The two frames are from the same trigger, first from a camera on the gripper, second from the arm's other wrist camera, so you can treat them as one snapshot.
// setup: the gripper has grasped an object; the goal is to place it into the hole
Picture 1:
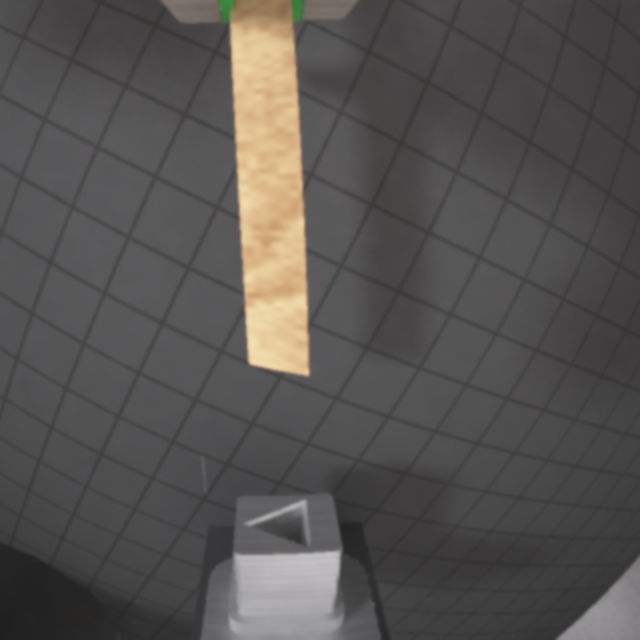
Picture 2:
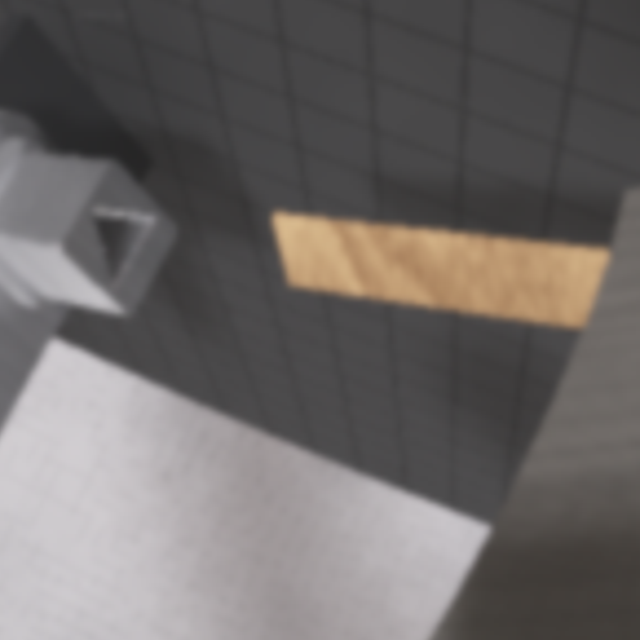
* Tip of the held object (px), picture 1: (287, 362)
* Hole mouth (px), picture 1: (286, 523)
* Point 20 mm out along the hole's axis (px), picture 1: (287, 441)
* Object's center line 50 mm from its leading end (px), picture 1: (271, 44)
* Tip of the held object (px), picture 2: (295, 240)
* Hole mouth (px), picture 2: (121, 239)
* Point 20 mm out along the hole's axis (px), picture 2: (212, 254)
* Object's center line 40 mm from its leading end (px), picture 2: (545, 270)
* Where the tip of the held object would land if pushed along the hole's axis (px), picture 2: (135, 216)
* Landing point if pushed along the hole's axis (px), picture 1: (286, 508)
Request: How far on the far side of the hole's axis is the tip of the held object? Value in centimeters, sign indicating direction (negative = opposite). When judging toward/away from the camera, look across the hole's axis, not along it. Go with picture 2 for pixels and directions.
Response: 0.22
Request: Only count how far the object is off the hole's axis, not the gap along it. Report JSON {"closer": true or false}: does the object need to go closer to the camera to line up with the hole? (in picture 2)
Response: {"closer": true}
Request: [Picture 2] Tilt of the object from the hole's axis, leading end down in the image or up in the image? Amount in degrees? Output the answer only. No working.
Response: Down, 1 deg
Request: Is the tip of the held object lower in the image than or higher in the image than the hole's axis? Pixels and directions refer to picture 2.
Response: Higher
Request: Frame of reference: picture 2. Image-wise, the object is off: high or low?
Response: High
